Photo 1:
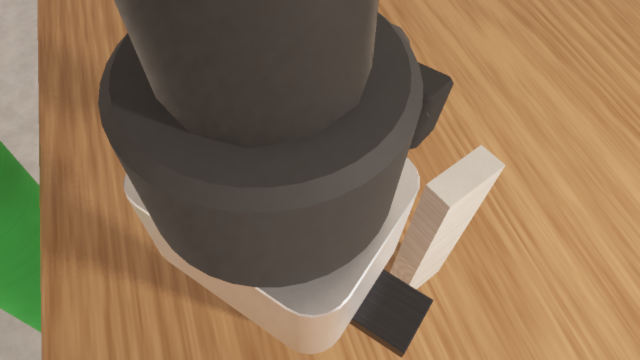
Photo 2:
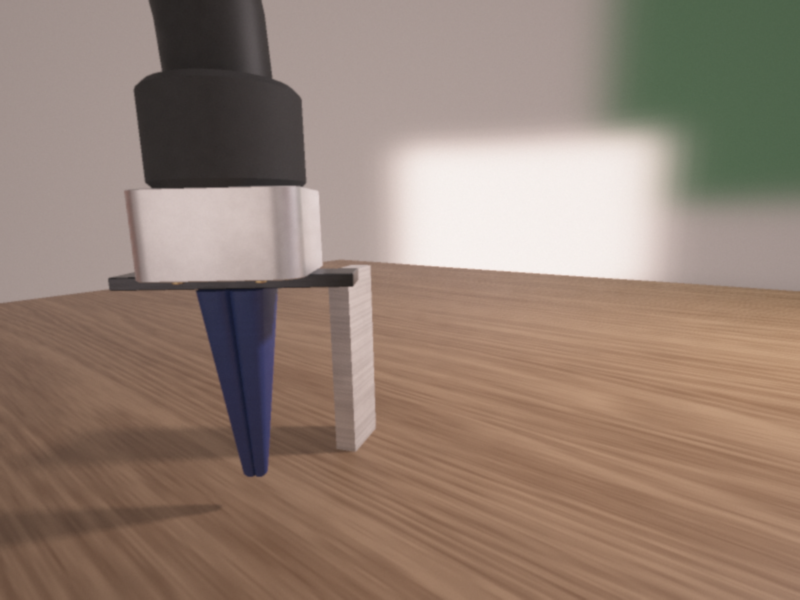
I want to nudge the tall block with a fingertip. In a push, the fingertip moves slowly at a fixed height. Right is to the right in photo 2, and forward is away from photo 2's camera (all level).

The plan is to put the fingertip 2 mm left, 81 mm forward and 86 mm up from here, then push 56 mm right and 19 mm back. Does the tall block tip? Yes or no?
Yes
